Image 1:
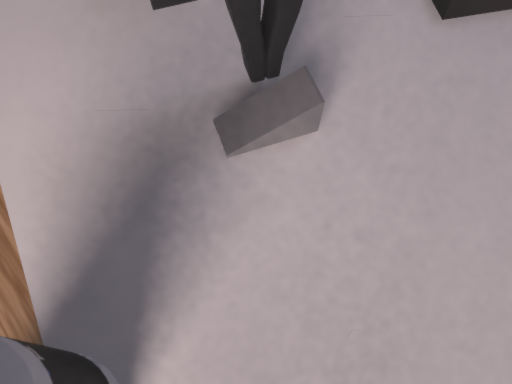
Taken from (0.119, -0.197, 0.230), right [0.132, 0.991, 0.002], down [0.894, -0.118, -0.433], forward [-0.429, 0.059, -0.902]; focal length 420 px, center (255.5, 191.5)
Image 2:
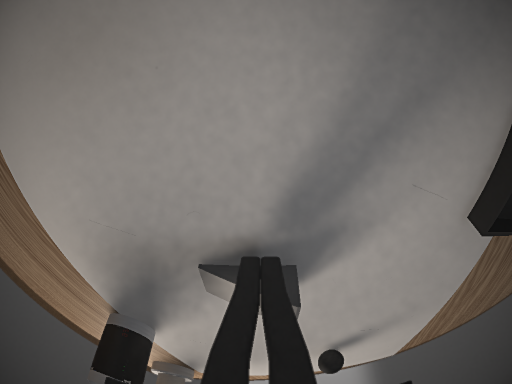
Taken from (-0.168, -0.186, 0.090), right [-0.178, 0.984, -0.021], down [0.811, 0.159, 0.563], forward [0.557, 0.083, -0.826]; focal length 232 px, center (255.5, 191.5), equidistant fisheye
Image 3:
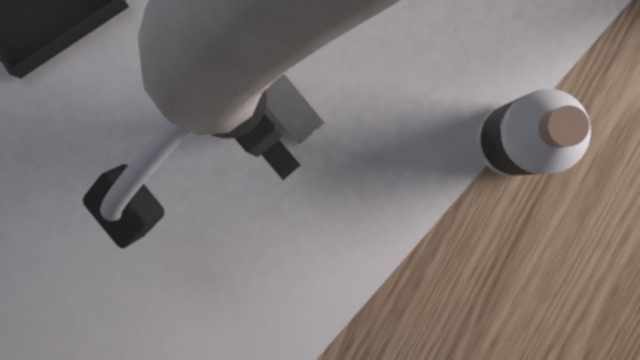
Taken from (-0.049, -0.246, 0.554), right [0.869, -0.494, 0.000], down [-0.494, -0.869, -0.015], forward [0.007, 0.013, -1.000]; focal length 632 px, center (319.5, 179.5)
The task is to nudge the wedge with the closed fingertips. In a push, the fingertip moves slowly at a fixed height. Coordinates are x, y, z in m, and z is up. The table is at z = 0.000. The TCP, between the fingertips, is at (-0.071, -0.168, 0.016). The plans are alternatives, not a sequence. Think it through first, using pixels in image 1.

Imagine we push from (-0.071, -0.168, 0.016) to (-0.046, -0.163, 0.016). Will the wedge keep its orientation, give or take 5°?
Center of mass: (278, 113)
Path: (261, 68) to (274, 98)
The line of the push goes through the center of mass.
That leaves almost no lever to turn it.
Answer: Yes

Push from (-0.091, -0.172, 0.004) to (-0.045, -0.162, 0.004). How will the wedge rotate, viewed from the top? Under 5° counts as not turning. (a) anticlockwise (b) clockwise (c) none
Center of mass: (278, 113)
Path: (251, 58) to (274, 110)
The line of the push goes through the center of mass.
That leaves almost no lever to turn it.
Answer: c

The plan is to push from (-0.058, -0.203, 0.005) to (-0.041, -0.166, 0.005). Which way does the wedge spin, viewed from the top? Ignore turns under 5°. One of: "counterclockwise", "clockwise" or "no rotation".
Center of mass: (278, 113)
Path: (210, 101) to (270, 116)
The line of the push goes through the center of mass.
The fingertip meets that side 54° from head-on, so it slides along it, and the force ends up right of the center of mass.
That turns it counterclockwise.
Answer: counterclockwise

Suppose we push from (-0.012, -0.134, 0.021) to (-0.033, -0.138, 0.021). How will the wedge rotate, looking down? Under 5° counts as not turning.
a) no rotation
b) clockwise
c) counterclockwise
Center of mass: (278, 113)
Path: (332, 134) to (317, 105)
Looking along the push, its line passes 0.021 m right of the center of mass.
Pushing on the right turns it counterclockwise.
Answer: c
